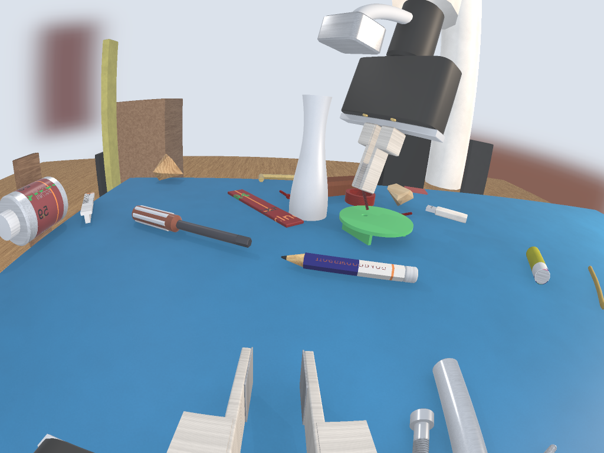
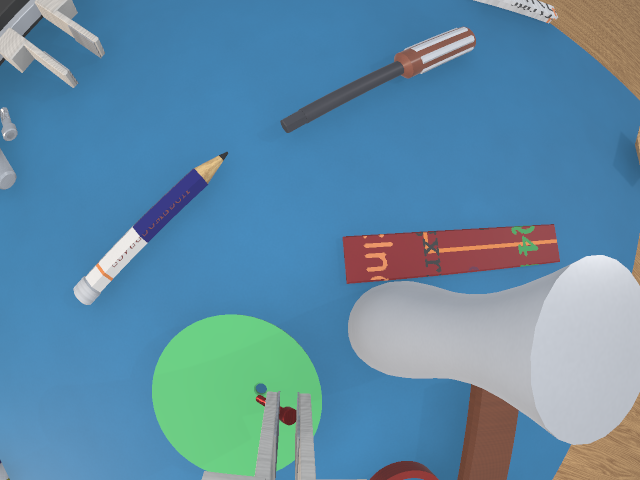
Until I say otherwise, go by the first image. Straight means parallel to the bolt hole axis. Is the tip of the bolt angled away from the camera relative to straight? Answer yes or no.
no
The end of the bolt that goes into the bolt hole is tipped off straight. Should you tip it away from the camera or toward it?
away
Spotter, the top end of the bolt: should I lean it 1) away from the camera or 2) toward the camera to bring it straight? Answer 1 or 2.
2
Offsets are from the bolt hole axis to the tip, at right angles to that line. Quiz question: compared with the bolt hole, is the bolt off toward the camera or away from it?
Away from it
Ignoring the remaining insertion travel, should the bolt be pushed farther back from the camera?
No.
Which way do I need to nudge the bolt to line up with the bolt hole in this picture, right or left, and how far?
Left, 2 mm
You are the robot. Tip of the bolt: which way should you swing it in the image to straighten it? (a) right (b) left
b
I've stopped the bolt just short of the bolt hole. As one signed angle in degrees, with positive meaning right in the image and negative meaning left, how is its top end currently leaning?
-21°
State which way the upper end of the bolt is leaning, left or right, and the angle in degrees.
Left, 21 degrees
